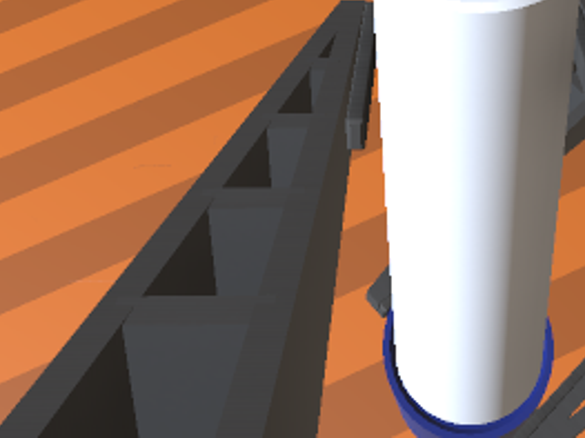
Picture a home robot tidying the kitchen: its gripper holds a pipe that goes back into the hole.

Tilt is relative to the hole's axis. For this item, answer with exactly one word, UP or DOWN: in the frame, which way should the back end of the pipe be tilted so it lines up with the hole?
DOWN
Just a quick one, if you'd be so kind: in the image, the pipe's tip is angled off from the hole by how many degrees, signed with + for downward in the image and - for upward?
+19°
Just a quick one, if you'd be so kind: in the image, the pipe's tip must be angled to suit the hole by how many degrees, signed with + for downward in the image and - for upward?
-19°
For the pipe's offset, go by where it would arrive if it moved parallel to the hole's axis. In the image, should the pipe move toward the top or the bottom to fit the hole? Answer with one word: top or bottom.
top
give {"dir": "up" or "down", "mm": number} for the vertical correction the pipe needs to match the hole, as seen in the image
{"dir": "up", "mm": 2.2}
